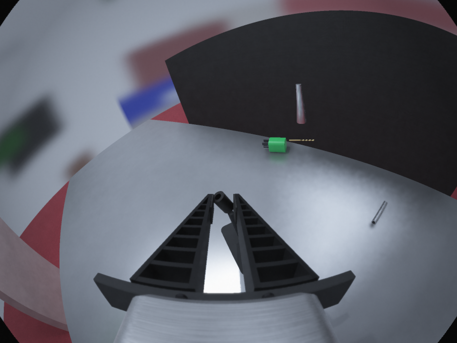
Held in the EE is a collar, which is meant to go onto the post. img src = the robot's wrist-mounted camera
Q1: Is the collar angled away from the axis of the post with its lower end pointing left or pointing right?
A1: Right
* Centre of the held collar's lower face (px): (228, 207)
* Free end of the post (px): (230, 212)
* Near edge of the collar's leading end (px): (230, 212)
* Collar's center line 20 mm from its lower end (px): (218, 197)
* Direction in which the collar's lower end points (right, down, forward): [0.50, 0.65, 0.56]
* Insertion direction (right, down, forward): [0.25, 0.75, 0.61]
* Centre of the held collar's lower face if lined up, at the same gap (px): (228, 208)
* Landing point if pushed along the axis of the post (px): (230, 212)
